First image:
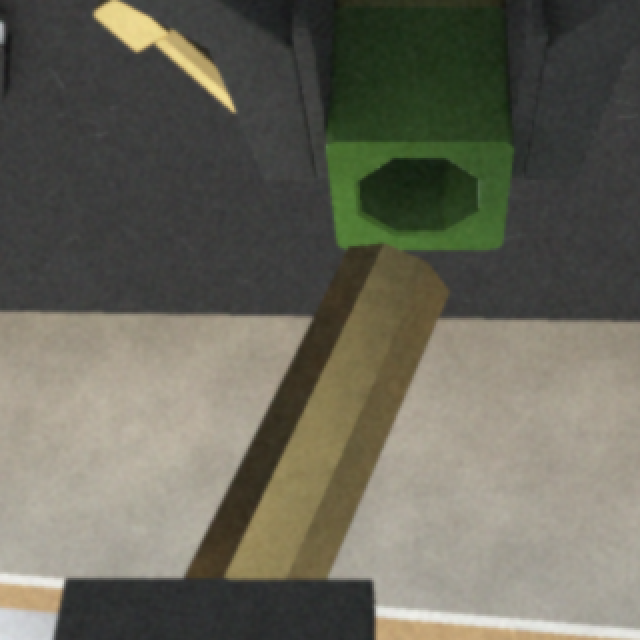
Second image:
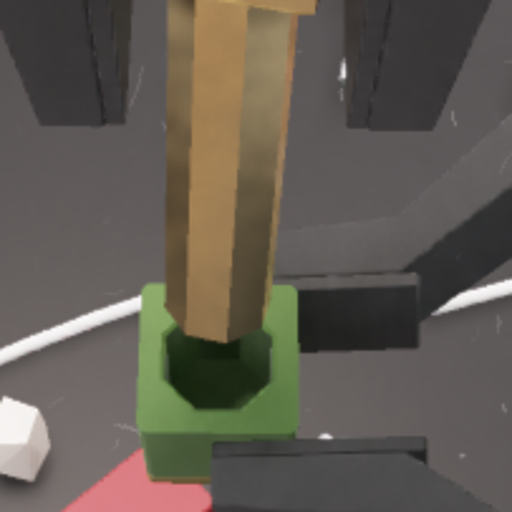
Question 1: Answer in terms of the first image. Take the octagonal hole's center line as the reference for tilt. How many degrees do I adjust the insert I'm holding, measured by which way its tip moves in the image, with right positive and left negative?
-20°
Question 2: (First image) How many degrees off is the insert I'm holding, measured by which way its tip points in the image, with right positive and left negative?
20°
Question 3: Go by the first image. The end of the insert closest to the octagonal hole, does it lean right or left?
It leans right.
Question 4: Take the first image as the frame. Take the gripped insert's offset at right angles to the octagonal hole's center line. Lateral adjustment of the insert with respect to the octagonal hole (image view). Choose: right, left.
Right
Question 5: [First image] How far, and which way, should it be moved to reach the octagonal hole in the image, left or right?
3 mm right
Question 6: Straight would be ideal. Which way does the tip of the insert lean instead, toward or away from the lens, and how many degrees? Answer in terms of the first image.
Away from the lens, 2°
